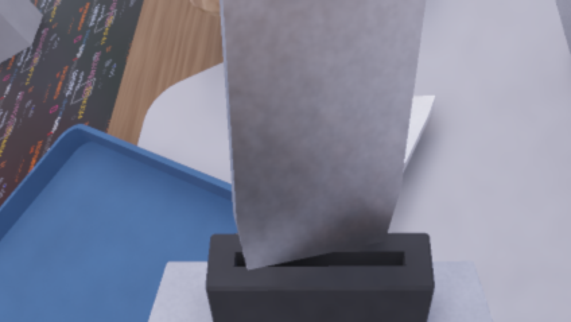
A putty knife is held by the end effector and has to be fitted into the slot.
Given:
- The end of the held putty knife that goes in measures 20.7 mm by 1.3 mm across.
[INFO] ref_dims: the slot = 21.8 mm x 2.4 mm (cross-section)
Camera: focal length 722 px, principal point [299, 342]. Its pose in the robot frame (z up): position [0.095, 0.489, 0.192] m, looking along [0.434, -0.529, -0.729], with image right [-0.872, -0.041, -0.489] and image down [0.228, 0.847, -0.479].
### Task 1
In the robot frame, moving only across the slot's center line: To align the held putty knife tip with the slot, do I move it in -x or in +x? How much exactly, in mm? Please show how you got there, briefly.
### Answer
Move right ≈ 0.3 mm, along [-0.88, -0.03, -0.47]
Move away from the camera ≈ 0.0 mm, along [0.03, -1.00, 0.01]
x: 0.3 × -0.88 + 0.0 × 0.03 = -0.3 mm
=> -x, 0.3 mm
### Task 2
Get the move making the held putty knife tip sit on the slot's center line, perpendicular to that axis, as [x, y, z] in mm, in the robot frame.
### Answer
[-0.3, 0.0, -0.1]
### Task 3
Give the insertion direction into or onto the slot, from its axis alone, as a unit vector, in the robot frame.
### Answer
[0.47, 0.01, -0.88]
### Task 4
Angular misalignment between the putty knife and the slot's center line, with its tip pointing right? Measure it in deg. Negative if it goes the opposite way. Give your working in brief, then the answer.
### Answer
Tip at [317, 253]
20 mm back along its center line: [322, 106]
If it were straight, that would be at [316, 129]
The difference has a component of 6.2 px right
At about 9.52 px/mm, that's 6.2 / 9.52 = 0.7 mm
Its rear end leans asin(0.7 / 20) = 2° that way, so its tip points left
=> -2
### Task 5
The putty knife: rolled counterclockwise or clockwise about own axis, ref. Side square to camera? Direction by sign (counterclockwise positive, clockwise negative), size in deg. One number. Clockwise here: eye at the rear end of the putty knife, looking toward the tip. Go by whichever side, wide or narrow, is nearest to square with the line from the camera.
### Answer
21
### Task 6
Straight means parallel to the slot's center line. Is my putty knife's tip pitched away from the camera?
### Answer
No.
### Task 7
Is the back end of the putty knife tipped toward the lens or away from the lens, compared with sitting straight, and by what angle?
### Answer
Away from the lens, 12°
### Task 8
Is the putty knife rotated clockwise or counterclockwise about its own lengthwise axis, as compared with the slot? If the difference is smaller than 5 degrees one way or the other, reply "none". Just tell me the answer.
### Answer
Counterclockwise
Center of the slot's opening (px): [319, 259]
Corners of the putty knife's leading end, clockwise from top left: [247, 266], [382, 238], [384, 241], [248, 269]
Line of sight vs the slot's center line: 39 degrees
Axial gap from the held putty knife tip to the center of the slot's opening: 1.1 mm
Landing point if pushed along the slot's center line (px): [317, 259]
